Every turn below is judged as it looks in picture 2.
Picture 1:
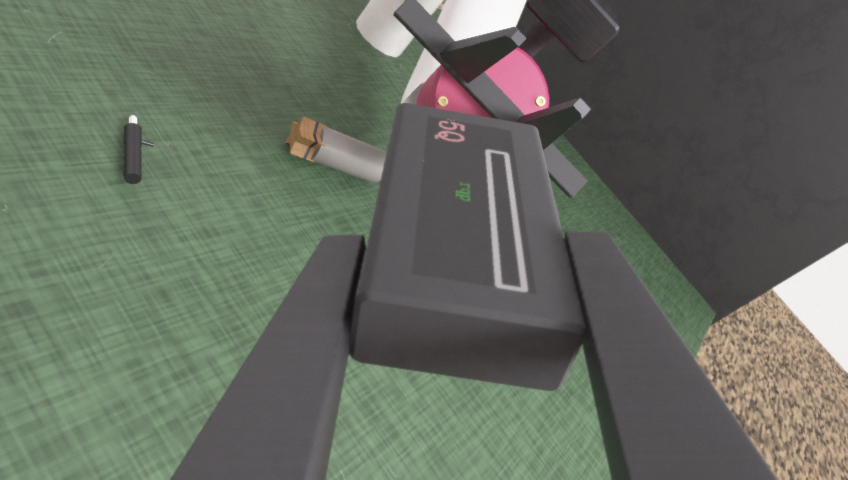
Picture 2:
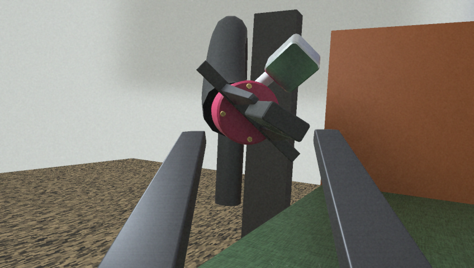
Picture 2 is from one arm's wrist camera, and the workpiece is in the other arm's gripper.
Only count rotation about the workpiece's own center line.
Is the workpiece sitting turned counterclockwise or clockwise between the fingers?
Counterclockwise
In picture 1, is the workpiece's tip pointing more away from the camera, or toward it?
Away
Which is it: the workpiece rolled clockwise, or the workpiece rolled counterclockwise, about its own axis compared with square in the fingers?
Counterclockwise
